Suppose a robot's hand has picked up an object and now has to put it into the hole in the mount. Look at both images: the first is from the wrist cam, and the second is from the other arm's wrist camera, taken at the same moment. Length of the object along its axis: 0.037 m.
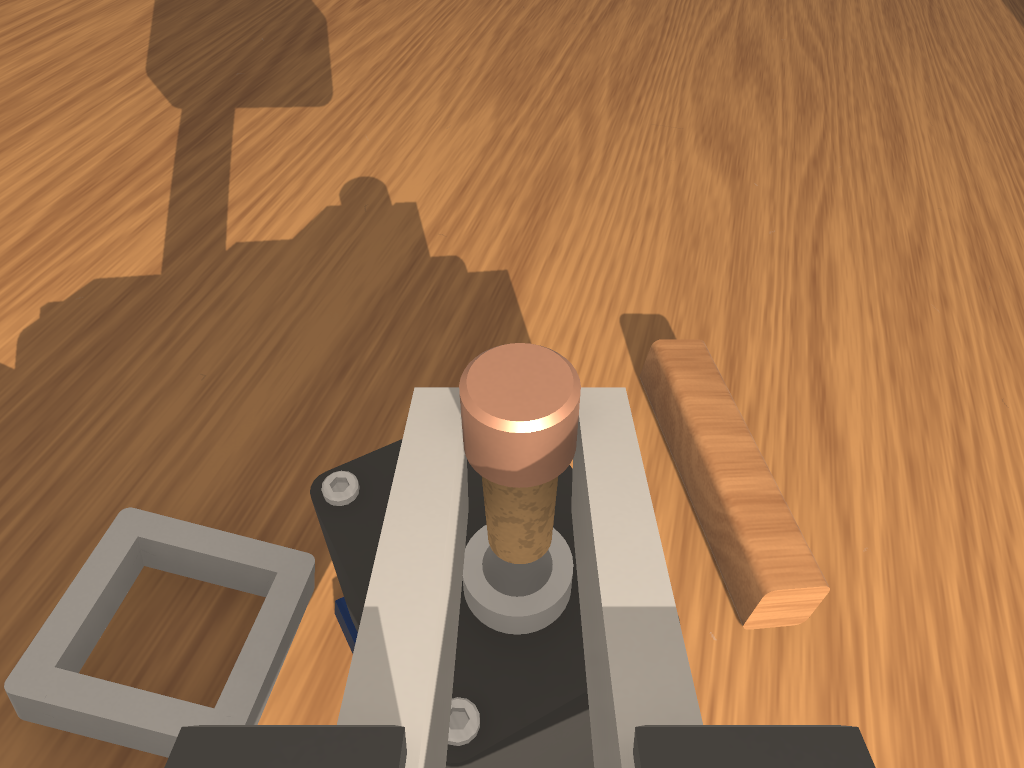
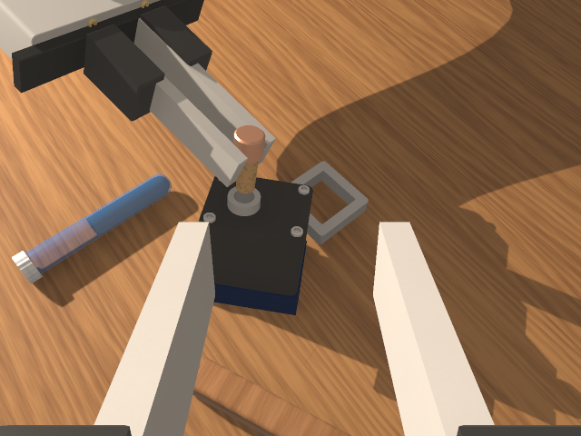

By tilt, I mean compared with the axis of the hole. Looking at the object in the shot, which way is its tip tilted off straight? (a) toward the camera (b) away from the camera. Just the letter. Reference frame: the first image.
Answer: a
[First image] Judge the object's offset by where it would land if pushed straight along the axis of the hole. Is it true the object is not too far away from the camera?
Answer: No
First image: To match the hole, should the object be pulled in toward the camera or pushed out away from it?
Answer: Pulled in
